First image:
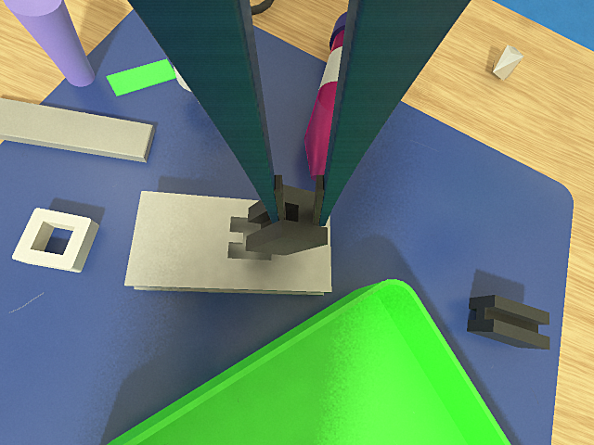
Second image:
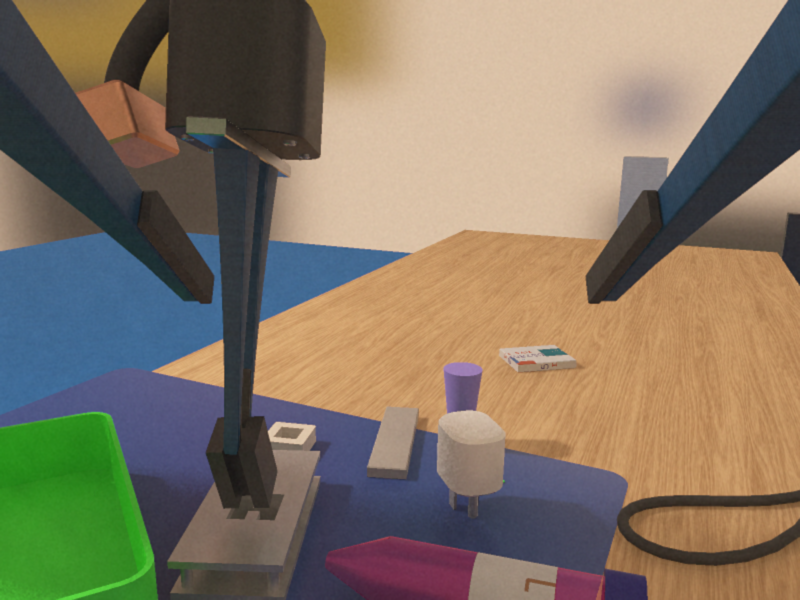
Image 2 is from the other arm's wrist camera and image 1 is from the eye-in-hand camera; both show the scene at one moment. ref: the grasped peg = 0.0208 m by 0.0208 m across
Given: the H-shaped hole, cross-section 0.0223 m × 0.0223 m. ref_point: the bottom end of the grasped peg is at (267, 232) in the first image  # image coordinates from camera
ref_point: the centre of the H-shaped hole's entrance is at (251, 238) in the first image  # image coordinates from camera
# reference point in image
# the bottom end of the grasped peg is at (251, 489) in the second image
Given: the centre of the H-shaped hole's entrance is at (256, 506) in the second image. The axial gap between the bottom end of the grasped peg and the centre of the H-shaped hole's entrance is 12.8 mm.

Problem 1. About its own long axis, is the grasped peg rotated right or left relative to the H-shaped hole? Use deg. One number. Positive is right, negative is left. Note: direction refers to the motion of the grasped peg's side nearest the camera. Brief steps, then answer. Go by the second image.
Across its tip, its midline runs from (228, 490) to (273, 489)
Matched to the H-shaped hole, that would run from (228, 490) to (273, 489)
So it's rolled about 0°
=> 0
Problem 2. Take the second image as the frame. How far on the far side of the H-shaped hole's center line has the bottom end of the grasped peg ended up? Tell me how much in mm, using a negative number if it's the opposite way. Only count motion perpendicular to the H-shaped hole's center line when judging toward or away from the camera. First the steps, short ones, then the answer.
The second image: tip at (251, 489), H-shaped hole at (256, 506)
The first image: tip at (267, 232), H-shaped hole at (251, 238)
Let g be the gap along the axis, d the offset away from the second image's camera, and s the offset to the right in the second image
s ≈ -1.9 mm
In the second image it looks 7.5 mm out along the axis: 0.86 g + 0.52 d = 7.5
In the first image it looks 6.9 mm across the axis (right is positive): -0.92 d - 0.39 s = 6.9
Solving: g = 12.8 mm, d = -6.7 mm
=> -6.7
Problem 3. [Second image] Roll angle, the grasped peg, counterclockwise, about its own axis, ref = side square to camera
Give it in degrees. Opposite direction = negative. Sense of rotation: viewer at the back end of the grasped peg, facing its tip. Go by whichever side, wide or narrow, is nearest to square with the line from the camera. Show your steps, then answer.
Across its tip, its midline runs from (228, 490) to (273, 489)
Square to the camera, that would run from (228, 497) to (273, 481)
So it's rolled about 23° clockwise
=> -23
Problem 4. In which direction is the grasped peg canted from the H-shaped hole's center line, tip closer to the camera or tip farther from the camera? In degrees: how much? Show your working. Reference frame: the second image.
If it were straight, the grasped peg would be seen about 60° from end-on
It's seen about 43° from end-on
Its back end leans 60 - 43 = 17° closer to the camera, so its tip points farther from the camera
=> 17 deg farther
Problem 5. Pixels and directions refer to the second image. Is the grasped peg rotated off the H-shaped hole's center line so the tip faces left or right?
Right
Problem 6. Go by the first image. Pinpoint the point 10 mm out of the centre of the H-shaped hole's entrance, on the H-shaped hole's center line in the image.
(252, 232)
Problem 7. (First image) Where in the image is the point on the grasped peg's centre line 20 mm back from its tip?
(286, 223)
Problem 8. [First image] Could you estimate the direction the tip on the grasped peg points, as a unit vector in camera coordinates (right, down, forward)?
[-0.51, 0.21, 0.83]
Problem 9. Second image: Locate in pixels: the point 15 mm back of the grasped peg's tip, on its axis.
(244, 467)
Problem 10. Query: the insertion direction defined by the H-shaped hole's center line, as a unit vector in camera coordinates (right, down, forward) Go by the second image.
[-0.01, 0.97, 0.25]
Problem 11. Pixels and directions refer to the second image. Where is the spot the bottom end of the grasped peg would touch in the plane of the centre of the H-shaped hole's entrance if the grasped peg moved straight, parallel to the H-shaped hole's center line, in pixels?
(252, 514)
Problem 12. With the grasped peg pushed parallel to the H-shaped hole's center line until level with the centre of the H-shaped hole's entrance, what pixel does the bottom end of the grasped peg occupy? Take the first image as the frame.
(264, 239)
